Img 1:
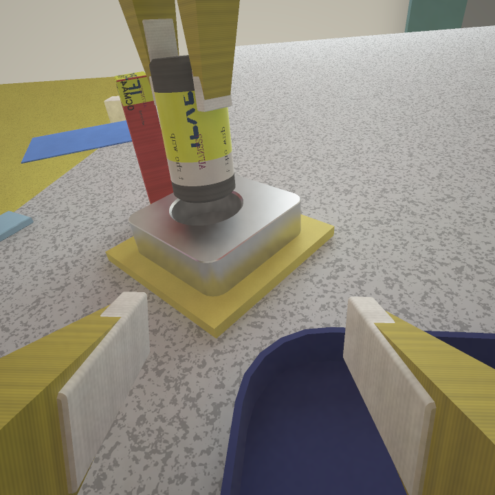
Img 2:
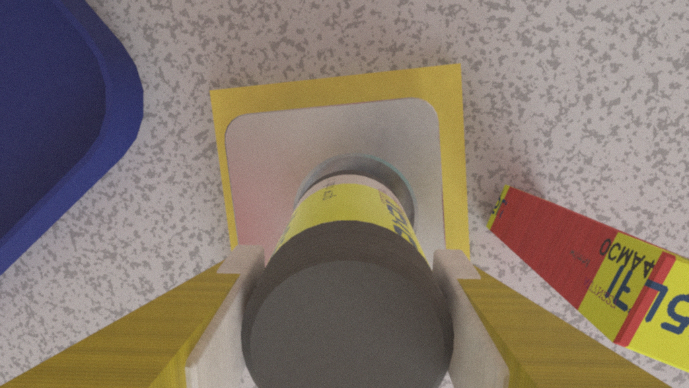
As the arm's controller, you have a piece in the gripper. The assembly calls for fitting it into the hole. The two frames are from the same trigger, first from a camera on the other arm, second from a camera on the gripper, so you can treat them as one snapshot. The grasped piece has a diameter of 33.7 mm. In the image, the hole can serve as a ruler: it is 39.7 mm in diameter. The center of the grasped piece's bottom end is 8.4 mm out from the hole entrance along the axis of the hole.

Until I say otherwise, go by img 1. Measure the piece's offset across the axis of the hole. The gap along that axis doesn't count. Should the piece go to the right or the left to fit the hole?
It should go to the left.
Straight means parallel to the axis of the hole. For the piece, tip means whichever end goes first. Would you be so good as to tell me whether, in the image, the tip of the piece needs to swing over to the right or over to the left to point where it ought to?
It needs to swing 2° over to the right.
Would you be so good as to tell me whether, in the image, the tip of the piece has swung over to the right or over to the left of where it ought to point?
It has swung 2° over to the left.
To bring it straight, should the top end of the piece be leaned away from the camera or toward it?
Lean it 6 degrees toward the camera.
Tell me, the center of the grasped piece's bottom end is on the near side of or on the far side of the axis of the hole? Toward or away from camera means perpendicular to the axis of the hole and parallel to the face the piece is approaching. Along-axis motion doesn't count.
near side
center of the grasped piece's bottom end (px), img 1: [205, 192]
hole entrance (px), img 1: [206, 205]
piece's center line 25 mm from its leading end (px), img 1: [198, 146]
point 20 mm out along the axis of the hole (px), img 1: [200, 172]
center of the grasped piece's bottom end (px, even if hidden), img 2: [349, 221]
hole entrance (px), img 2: [354, 216]
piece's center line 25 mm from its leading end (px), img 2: [348, 251]
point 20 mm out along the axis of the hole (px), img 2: [349, 230]
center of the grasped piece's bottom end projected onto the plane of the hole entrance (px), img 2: [351, 216]
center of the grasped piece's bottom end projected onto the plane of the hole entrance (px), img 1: [207, 205]
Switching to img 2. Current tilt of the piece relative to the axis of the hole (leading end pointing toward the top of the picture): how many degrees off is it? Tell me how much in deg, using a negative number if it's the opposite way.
5
